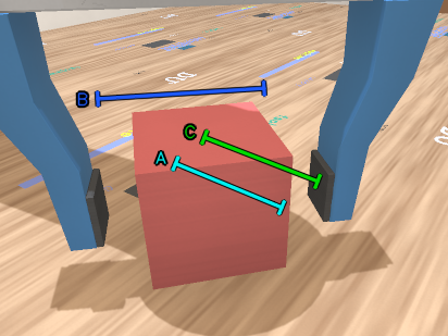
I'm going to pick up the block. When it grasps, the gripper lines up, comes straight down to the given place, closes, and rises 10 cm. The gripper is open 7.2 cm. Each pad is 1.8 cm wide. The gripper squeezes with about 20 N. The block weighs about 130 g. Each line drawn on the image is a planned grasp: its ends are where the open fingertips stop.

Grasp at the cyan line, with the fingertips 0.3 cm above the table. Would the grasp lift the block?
No
